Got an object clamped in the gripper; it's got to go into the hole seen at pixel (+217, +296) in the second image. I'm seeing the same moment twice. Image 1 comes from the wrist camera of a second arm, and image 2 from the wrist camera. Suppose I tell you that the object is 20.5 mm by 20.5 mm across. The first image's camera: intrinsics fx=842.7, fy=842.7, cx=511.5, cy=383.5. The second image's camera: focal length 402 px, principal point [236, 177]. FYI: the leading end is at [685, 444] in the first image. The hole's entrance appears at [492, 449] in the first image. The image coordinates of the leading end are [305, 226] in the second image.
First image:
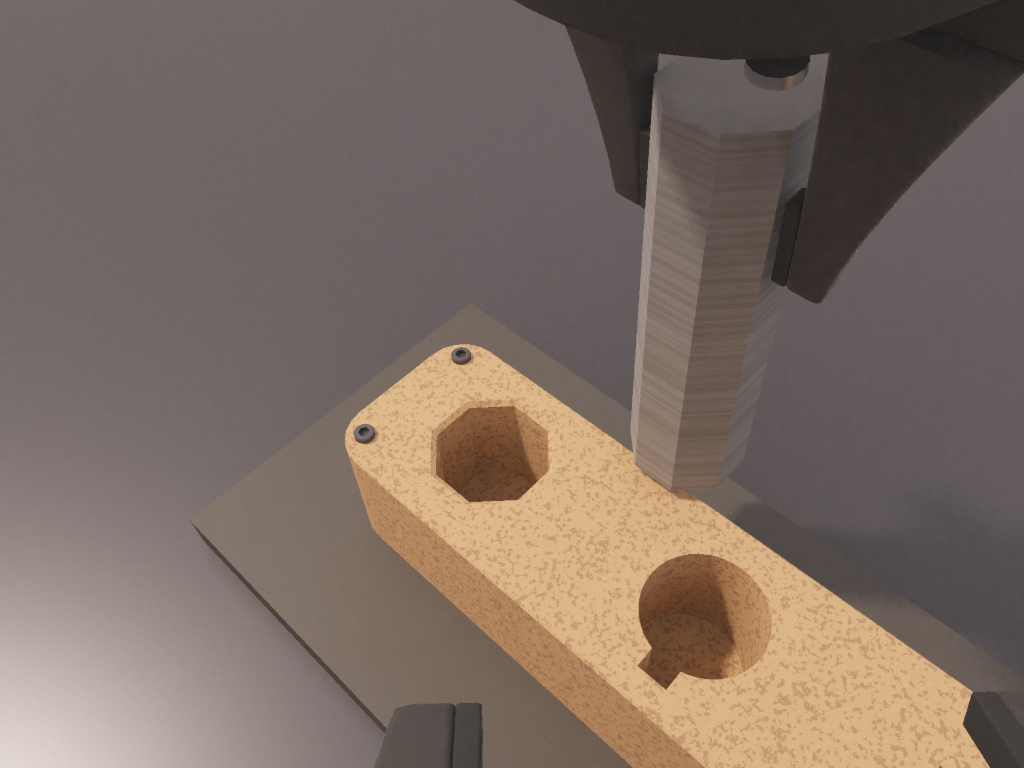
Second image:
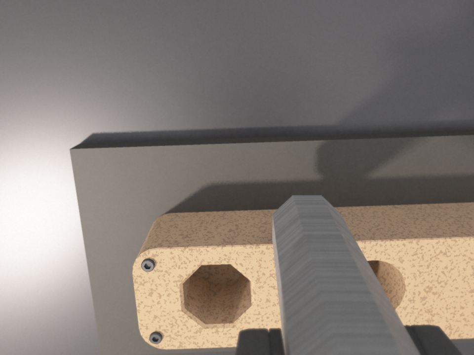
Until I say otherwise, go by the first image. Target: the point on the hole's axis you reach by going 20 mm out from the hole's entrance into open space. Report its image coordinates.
[486, 386]

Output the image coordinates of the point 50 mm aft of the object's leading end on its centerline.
[716, 245]

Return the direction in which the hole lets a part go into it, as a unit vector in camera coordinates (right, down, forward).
[0.03, 0.62, 0.78]

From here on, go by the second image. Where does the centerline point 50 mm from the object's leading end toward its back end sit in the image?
[339, 333]

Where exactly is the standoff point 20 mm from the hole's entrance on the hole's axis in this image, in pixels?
[214, 336]

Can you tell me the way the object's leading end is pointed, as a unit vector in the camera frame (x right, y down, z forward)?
[0.04, -0.28, 0.96]

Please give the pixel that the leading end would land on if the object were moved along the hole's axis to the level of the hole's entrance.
[304, 223]

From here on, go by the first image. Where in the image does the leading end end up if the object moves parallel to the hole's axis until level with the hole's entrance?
[684, 451]

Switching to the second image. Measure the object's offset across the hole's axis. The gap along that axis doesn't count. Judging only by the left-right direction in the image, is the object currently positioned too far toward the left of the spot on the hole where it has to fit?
No

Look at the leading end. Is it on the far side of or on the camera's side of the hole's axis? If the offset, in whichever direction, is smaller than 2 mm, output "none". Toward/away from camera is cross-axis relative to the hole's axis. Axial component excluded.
Camera's side

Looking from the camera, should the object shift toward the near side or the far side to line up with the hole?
Far side

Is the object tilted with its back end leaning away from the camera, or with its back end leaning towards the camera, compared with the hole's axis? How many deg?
0°

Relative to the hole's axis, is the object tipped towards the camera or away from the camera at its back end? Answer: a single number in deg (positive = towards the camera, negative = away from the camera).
0

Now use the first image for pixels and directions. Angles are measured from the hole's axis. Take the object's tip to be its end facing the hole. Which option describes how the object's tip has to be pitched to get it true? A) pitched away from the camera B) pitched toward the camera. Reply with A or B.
A

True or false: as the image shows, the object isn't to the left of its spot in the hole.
True

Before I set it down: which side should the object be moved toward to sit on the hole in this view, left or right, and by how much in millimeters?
Left, 37.5 millimeters
